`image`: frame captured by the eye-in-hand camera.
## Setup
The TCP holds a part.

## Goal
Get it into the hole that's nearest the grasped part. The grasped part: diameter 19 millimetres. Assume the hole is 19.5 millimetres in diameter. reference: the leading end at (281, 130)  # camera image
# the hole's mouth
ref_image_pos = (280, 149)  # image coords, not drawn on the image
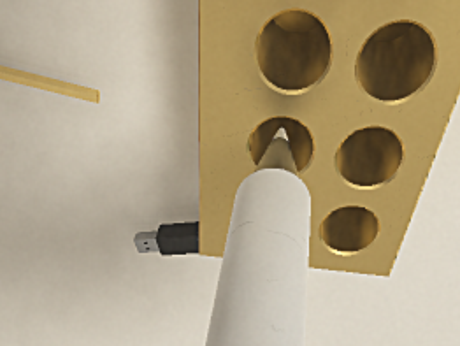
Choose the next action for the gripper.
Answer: Swing the part's rear end 3.6 deg away from the camera, pivoting on its leading end. Shift the part 6.0 mm away from the camera. Then push it straight in.
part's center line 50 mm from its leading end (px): (269, 231)
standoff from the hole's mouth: 0.2 mm
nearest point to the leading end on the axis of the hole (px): (280, 150)
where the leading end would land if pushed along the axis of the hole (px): (281, 130)
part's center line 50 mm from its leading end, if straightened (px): (269, 242)
